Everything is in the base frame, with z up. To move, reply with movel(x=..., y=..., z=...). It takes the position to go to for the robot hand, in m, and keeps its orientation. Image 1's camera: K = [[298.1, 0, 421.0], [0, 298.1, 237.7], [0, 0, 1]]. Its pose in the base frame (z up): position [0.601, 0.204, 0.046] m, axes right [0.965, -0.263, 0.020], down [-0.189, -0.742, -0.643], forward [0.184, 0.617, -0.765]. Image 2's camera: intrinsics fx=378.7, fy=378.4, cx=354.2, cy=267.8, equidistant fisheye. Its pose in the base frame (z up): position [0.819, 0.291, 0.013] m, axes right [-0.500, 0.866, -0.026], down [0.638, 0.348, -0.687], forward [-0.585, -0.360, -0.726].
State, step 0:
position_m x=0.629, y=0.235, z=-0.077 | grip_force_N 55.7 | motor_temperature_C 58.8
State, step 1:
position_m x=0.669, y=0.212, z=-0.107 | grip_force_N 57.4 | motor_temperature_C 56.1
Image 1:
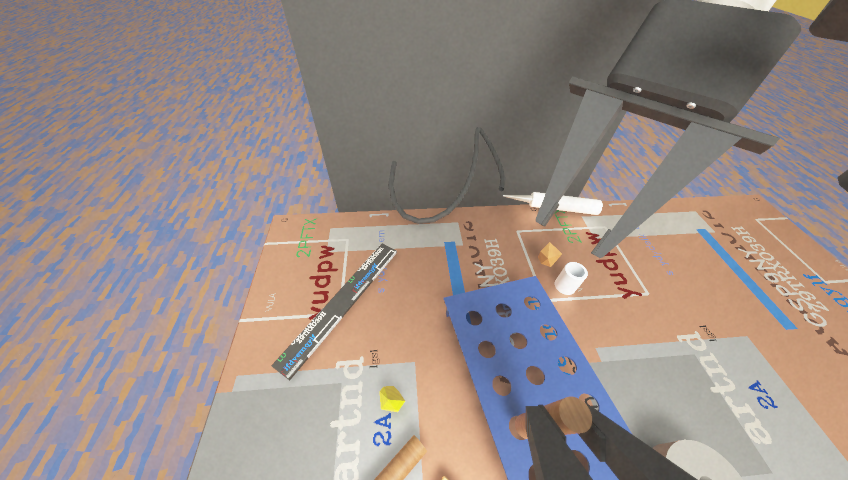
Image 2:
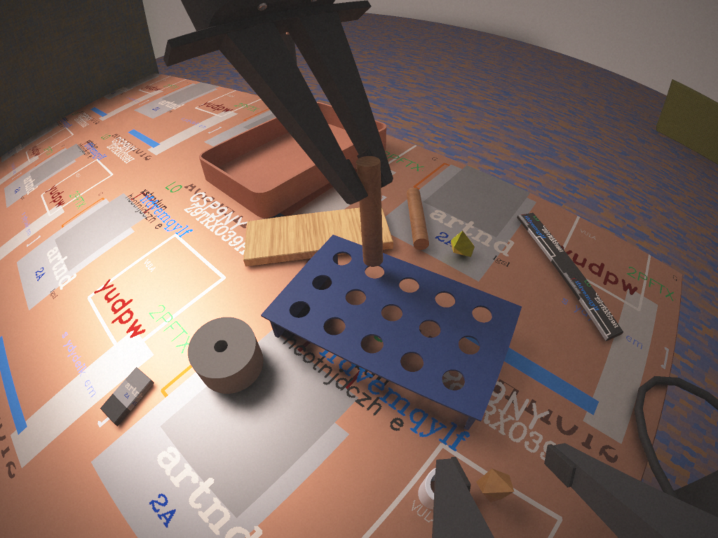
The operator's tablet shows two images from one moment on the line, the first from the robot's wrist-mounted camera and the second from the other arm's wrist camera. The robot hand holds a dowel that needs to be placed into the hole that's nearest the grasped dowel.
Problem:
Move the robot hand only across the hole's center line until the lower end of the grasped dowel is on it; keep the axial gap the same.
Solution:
movel(x=0.668, y=0.213, z=-0.107)

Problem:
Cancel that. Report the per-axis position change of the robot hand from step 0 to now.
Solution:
x=0.040, y=-0.023, z=-0.030

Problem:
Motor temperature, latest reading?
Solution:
56.1 C
